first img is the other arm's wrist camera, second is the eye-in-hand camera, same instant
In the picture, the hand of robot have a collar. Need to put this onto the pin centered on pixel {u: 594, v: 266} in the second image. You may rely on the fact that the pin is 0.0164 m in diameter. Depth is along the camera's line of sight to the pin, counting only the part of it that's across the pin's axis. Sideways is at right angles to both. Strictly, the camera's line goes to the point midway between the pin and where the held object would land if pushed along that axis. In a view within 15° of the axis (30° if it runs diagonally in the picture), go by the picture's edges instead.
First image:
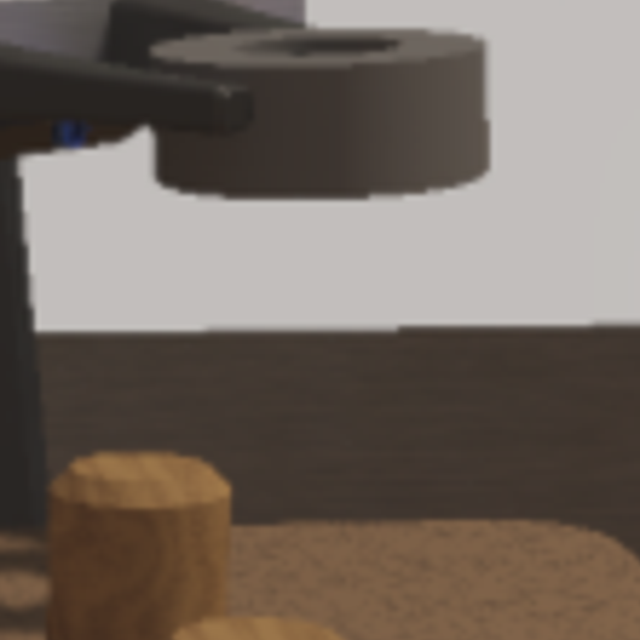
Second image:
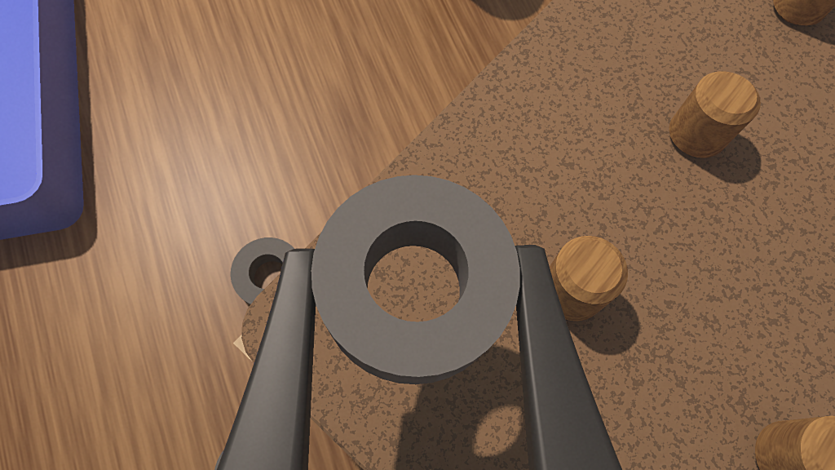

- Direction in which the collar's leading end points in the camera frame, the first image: [0.02, 0.98, 0.19]
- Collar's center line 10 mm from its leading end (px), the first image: (318, 76)
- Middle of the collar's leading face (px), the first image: (321, 175)
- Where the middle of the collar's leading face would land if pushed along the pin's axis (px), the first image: (316, 390)
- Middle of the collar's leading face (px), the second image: (413, 289)
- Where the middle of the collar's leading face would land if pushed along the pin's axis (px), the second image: (414, 317)
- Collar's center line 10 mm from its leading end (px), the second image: (415, 274)
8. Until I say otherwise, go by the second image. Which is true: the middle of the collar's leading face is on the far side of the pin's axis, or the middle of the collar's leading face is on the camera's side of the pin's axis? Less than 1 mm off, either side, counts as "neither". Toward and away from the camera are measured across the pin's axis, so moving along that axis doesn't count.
Camera's side
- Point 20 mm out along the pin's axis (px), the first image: (143, 249)
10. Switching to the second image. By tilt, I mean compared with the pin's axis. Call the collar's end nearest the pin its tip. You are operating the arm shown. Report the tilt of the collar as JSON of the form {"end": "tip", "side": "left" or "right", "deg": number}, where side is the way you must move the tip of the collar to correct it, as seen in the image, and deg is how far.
{"end": "tip", "side": "right", "deg": 2.9}
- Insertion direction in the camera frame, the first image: [-0.03, 0.98, 0.17]
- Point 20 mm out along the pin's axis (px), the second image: (624, 233)
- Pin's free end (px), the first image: (140, 466)
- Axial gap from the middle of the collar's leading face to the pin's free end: 22.0 mm
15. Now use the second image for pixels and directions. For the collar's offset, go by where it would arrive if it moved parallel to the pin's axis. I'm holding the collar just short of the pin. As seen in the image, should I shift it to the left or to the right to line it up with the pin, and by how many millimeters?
To the right, 29.6 mm
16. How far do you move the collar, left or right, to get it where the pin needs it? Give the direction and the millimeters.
29.6 mm right
